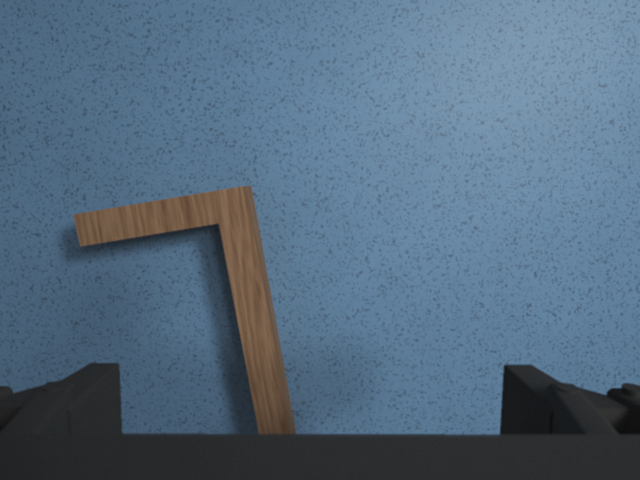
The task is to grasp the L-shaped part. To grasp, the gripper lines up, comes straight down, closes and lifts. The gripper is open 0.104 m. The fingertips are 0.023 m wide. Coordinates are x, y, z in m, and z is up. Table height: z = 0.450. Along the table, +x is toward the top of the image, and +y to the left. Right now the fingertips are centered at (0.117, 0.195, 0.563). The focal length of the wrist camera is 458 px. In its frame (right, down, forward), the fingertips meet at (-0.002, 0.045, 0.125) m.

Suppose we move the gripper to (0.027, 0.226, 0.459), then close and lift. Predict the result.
The fingers miss it, and close on air.

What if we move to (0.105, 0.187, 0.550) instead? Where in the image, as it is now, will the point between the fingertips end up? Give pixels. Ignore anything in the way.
(337, 419)

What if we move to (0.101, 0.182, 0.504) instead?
(346, 372)

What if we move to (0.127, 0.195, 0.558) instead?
(312, 363)

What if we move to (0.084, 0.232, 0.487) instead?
(229, 393)

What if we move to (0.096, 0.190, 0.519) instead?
(325, 402)

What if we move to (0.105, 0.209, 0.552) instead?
(265, 426)

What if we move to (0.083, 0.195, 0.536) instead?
(312, 463)

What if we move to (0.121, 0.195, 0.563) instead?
(312, 389)
